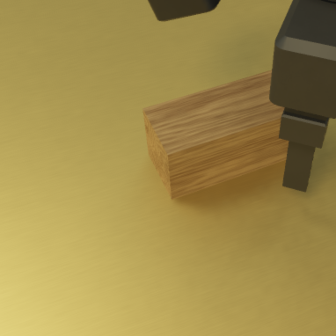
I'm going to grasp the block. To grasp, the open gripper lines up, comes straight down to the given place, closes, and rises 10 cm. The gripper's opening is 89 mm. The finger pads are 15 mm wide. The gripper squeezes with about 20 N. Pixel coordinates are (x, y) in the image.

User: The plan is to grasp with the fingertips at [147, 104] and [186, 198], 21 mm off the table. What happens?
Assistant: It's held firmly, and lifts cleanly.
